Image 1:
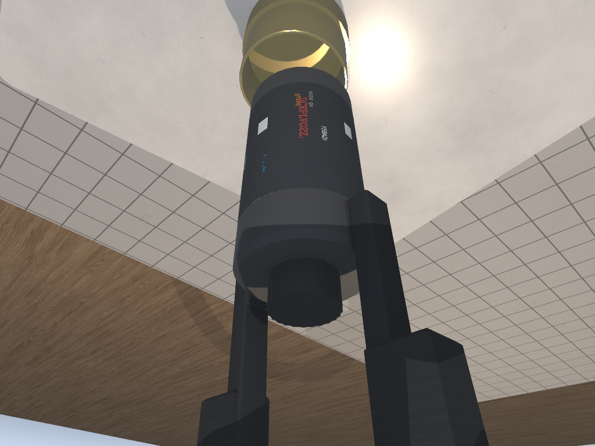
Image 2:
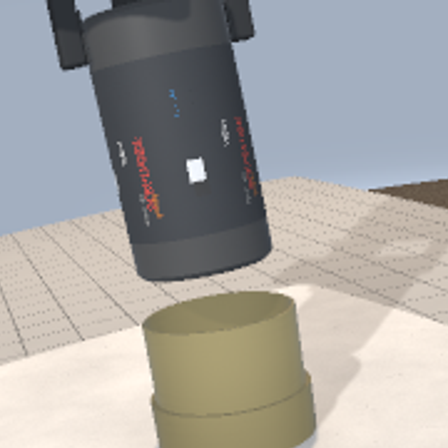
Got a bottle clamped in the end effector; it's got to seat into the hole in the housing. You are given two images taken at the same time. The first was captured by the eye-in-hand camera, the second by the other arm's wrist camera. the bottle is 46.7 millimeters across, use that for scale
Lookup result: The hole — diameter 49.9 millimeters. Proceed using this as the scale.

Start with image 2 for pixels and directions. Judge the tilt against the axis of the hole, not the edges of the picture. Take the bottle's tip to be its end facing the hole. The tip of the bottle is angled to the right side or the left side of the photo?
It is angled to the right side.
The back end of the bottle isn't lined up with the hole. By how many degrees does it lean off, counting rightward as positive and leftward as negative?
-2.3°
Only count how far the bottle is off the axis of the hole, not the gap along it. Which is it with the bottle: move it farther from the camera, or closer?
Move it closer to the camera, 6 mm.
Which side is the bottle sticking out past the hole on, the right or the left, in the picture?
left
